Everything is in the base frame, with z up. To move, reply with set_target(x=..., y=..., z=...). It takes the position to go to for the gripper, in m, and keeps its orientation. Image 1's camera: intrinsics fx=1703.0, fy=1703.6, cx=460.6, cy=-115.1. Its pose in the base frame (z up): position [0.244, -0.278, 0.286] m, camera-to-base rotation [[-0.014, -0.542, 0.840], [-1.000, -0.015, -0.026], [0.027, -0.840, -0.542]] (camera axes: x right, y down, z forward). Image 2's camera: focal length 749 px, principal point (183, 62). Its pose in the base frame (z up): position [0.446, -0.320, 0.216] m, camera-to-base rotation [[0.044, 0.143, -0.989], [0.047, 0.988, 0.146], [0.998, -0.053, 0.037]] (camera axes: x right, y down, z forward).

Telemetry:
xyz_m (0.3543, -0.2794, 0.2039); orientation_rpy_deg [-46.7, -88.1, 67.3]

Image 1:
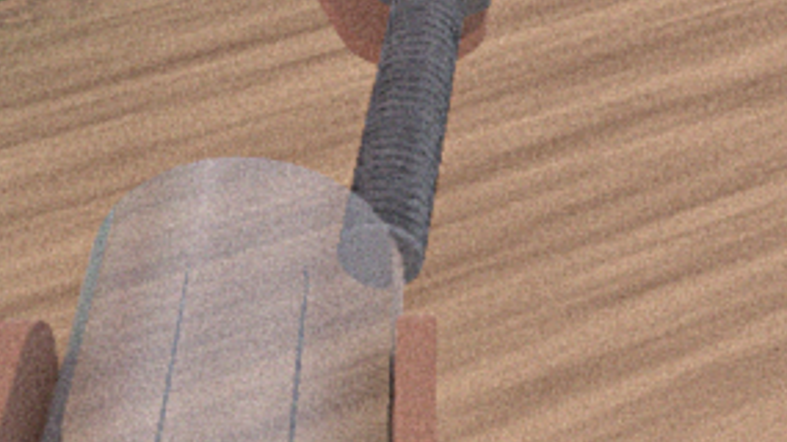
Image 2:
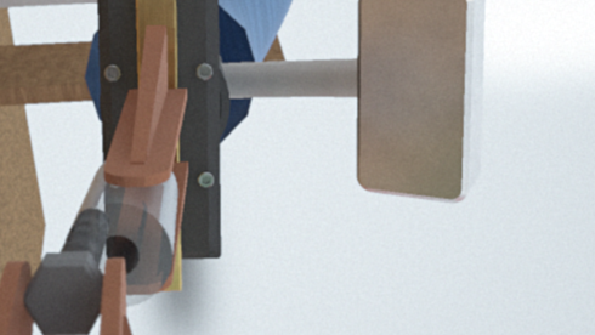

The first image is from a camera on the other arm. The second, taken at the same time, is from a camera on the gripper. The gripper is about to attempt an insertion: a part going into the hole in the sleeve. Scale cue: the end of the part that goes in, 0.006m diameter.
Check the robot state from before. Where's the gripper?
(0.3543, -0.2794, 0.2039)

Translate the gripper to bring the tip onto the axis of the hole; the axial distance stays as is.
set_target(x=0.3545, y=-0.2713, z=0.2071)

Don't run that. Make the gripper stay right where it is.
set_target(x=0.3543, y=-0.2794, z=0.2039)
